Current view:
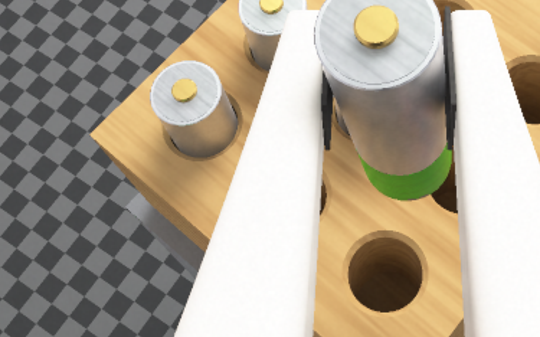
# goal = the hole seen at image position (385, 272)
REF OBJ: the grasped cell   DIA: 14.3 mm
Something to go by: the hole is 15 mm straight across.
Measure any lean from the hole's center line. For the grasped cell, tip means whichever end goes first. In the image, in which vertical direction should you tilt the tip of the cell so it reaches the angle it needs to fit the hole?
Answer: Down
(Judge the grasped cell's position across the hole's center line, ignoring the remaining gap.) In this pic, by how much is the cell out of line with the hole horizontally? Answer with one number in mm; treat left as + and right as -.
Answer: -4.5 mm
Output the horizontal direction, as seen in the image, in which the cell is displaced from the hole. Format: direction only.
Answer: right
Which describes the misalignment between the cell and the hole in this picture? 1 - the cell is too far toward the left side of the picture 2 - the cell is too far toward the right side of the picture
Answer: 2
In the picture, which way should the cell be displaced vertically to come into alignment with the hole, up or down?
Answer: Down
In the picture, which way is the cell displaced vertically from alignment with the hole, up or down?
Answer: Up
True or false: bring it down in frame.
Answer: True
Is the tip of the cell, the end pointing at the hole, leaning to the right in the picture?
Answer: Yes
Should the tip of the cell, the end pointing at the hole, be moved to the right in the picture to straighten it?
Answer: No
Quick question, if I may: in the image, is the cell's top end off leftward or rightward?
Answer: It is off 4° leftward.
